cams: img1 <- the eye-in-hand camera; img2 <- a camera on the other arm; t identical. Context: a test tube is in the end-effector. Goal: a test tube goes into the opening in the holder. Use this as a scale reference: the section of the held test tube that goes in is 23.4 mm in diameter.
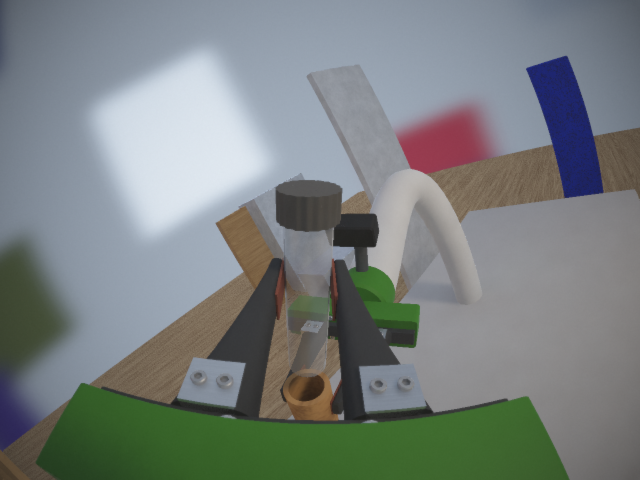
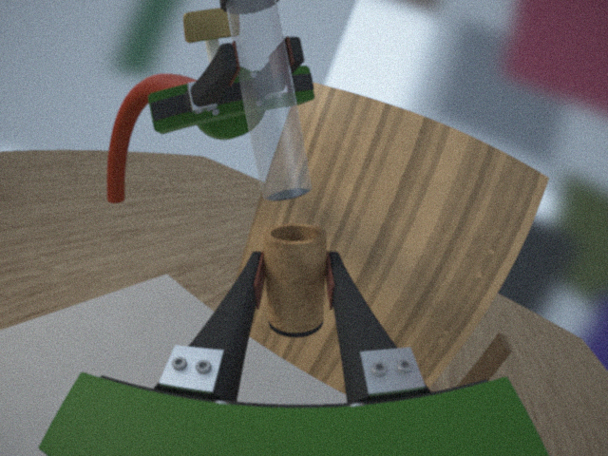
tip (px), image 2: (287, 194)
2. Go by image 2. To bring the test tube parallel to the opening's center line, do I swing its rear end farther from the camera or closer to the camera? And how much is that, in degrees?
3° farther
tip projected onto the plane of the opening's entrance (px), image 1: (312, 382)
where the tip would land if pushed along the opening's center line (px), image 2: (288, 235)
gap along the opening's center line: 21 mm
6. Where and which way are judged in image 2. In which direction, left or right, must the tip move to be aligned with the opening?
right
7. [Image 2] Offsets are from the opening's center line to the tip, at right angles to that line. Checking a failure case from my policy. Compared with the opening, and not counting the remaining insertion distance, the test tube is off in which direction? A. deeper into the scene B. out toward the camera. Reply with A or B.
B
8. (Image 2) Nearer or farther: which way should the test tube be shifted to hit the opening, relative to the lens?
Farther
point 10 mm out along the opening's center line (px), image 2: (294, 213)
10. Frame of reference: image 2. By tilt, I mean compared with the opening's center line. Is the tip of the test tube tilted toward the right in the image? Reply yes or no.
yes
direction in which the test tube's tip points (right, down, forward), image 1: [-0.02, 0.90, 0.43]
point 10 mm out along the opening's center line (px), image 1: (303, 377)
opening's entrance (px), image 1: (306, 386)
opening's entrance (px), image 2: (295, 232)
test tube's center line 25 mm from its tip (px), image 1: (307, 336)
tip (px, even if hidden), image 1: (307, 364)
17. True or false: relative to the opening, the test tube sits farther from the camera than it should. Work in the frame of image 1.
True
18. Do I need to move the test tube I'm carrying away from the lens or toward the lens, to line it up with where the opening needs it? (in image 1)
I need to move it toward the lens.
